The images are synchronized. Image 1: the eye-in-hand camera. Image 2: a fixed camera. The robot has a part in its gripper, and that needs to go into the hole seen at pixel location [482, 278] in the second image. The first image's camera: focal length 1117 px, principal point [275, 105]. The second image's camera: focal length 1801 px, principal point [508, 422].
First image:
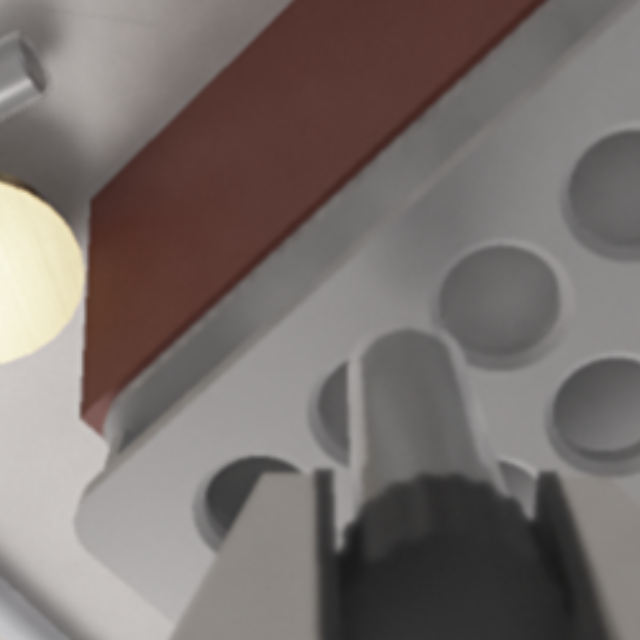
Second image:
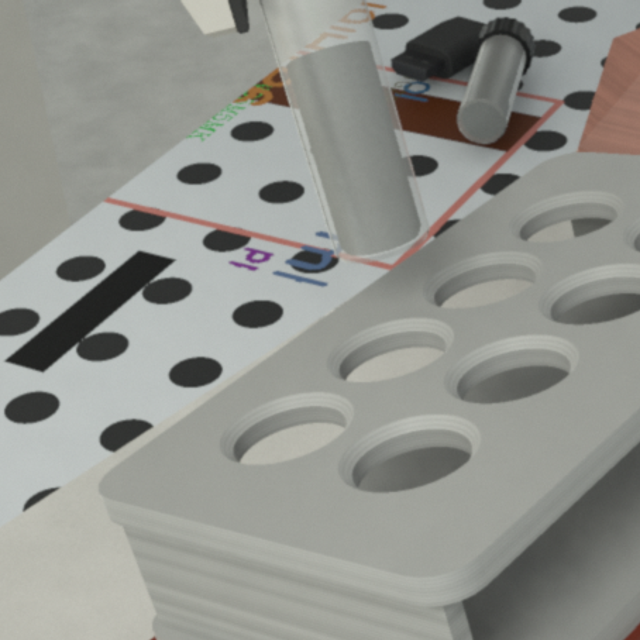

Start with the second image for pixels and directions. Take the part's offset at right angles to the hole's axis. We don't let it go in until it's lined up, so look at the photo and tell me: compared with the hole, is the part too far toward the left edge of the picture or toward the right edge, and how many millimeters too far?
Toward the left edge, 12.8 mm
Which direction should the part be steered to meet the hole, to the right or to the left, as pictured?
It should be steered to the right.
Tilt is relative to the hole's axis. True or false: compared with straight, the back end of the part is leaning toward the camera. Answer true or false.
false
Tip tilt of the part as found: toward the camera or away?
As found, the tip is tilted 7° toward the camera.
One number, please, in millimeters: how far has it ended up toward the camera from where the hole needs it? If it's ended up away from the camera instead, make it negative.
+3.7 mm
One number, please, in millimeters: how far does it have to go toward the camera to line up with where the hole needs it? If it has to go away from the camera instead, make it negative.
-3.7 mm
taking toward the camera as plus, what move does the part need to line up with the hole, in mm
-3.7 mm
